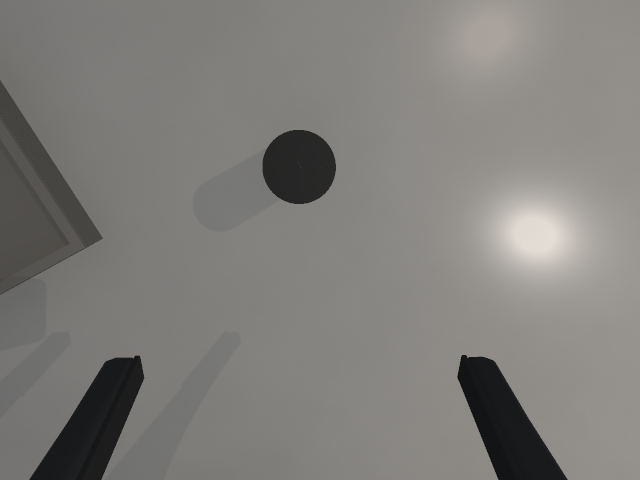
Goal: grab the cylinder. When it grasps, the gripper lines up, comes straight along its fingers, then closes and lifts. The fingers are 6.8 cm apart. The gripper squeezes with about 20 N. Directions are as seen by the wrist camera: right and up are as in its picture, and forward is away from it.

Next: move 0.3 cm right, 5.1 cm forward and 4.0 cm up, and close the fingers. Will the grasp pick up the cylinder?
No

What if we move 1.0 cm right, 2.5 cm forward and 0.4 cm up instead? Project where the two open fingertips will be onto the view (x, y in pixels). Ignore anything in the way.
(216, 326) and (469, 326)

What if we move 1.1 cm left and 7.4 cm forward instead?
(186, 313) and (371, 313)

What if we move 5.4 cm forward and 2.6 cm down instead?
(204, 401) and (411, 400)

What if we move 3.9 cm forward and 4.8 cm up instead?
(191, 167) and (421, 170)

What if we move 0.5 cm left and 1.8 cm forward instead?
(150, 347) and (421, 347)

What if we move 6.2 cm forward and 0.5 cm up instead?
(210, 303) and (406, 304)

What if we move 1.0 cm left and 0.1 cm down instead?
(98, 371) and (415, 371)
